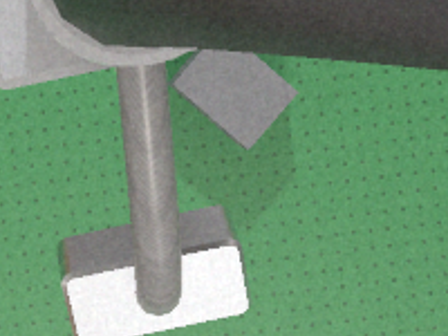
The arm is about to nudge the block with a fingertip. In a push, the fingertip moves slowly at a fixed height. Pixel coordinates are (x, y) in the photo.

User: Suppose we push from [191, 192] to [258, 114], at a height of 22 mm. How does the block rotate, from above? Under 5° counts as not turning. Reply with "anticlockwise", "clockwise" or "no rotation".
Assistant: anticlockwise
